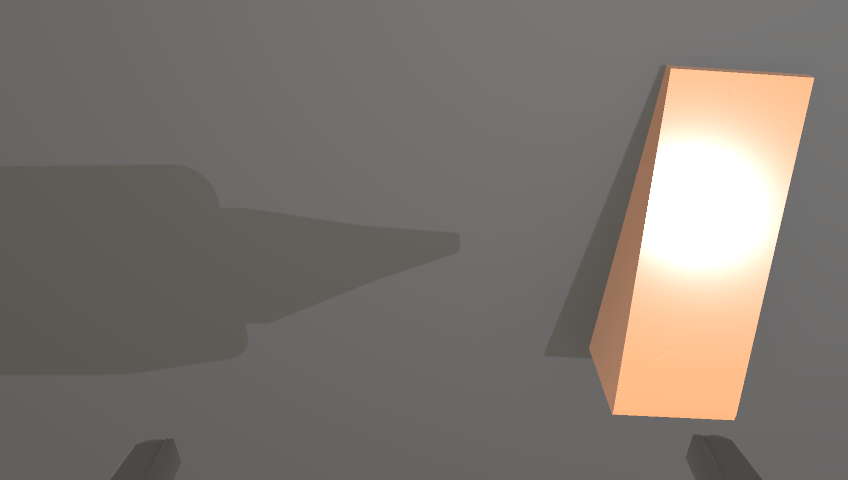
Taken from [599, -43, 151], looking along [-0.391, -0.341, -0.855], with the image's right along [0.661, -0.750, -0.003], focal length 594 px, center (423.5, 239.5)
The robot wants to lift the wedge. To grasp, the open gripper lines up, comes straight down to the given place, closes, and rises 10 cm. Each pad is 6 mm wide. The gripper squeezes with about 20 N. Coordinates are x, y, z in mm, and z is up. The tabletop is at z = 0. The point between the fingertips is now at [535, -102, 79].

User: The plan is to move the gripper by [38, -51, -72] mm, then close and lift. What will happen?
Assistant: It's held firmly, and lifts cleanly.

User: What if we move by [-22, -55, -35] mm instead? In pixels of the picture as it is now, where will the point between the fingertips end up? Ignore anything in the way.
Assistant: [528, 473]

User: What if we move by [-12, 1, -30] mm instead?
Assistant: [391, 364]
